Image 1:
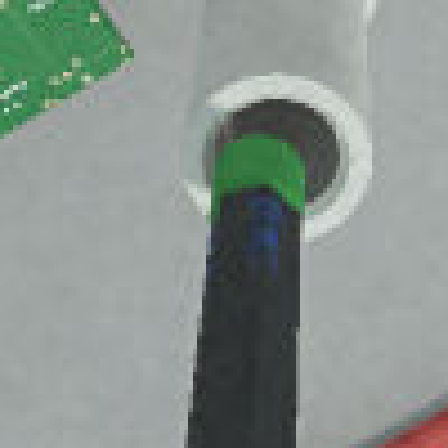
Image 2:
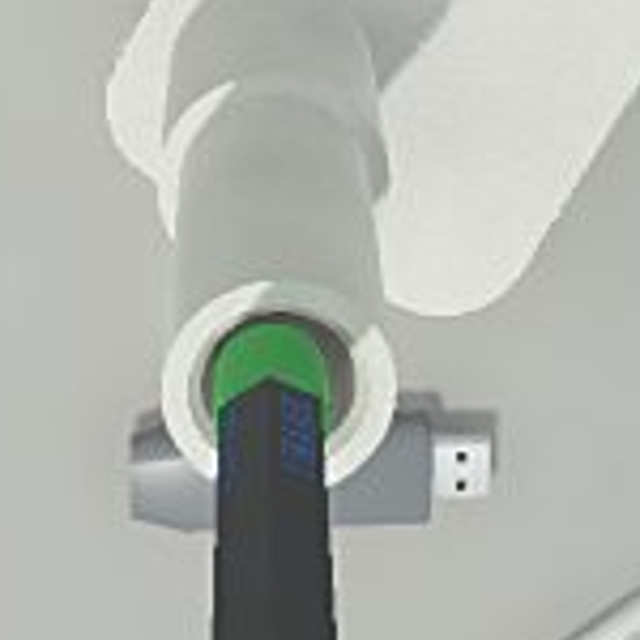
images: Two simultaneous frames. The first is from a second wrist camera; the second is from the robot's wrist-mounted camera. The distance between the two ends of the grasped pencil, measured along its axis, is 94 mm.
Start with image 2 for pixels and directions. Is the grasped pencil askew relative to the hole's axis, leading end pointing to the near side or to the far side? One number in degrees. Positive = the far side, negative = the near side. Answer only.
0
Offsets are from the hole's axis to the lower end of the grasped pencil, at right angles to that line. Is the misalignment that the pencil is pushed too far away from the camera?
No
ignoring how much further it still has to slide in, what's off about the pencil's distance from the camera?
it's too close
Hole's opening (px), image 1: [276, 160]
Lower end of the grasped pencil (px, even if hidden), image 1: [259, 170]
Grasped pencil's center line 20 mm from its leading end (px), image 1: [250, 291]
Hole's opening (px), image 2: [279, 390]
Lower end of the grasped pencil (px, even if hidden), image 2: [270, 369]
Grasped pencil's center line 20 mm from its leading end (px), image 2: [273, 504]
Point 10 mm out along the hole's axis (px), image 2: [280, 454]
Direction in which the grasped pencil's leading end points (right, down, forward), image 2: [-0.08, -0.21, 0.97]
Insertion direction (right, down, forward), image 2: [-0.08, -0.21, 0.97]
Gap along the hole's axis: 0.2 mm
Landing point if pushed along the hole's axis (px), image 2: [270, 369]
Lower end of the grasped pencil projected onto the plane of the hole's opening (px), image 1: [259, 169]
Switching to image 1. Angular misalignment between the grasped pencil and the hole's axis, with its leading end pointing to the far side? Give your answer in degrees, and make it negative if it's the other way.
0
